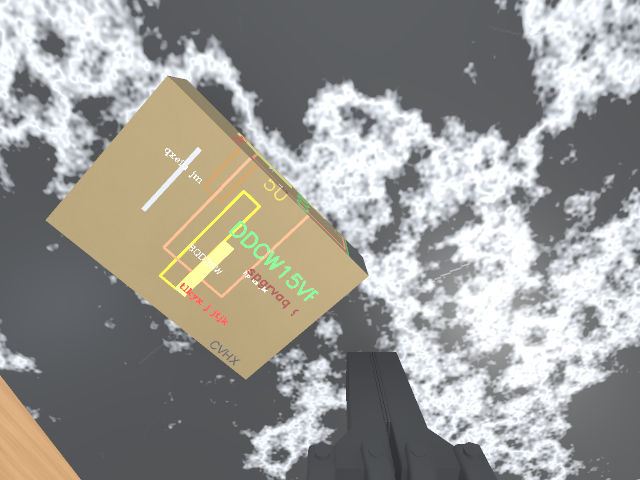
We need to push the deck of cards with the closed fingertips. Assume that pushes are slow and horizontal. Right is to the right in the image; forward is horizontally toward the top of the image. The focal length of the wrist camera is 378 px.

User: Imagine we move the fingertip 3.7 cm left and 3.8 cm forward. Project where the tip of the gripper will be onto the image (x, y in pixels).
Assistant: [276, 287]

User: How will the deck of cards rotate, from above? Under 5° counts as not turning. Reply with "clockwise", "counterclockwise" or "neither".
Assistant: neither

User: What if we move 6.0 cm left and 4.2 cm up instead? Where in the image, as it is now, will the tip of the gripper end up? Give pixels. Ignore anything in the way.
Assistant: [194, 461]

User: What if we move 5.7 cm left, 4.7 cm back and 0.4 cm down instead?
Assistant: [242, 448]
